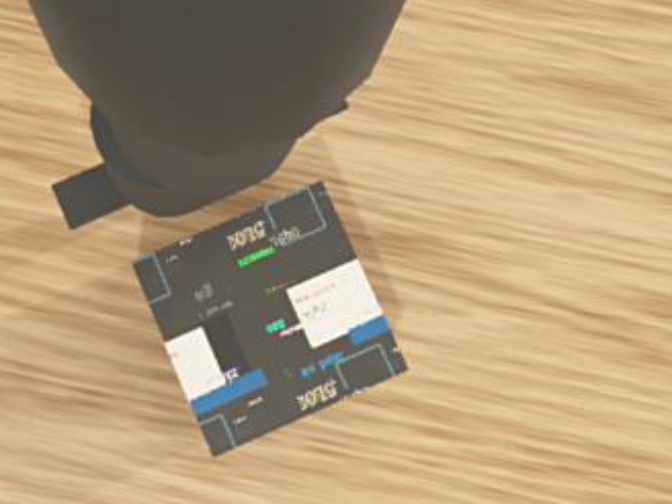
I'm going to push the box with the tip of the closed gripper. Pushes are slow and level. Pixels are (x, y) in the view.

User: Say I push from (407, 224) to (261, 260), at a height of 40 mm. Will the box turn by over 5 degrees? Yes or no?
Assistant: Yes
